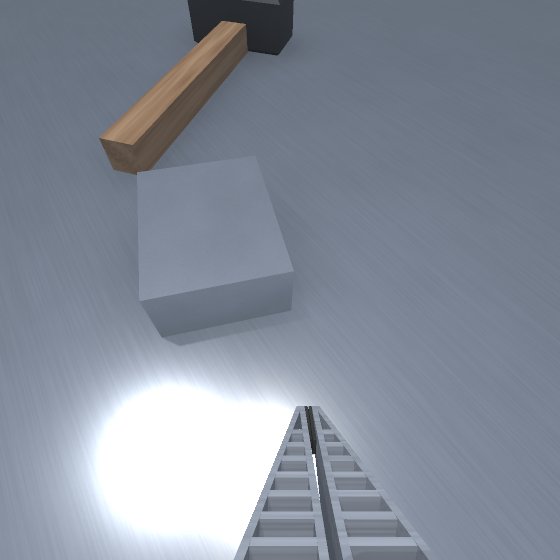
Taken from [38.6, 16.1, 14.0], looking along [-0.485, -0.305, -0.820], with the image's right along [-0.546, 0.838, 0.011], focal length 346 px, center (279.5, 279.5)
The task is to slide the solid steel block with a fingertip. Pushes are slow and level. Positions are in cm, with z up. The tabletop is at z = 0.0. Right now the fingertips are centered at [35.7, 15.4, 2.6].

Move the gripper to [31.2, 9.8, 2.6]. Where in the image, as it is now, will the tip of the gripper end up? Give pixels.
[249, 246]

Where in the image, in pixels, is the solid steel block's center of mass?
[212, 239]

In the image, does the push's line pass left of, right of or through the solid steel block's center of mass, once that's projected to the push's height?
Right of it

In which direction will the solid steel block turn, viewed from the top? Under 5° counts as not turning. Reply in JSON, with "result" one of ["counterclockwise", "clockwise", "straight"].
{"result": "counterclockwise"}

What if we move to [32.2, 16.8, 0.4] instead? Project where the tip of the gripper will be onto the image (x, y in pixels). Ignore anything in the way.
[377, 371]

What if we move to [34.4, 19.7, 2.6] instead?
[455, 457]

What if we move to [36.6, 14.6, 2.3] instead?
[272, 423]

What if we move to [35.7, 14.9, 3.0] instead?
[295, 401]

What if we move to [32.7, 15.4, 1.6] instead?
[346, 350]

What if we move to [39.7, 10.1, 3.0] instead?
[87, 423]
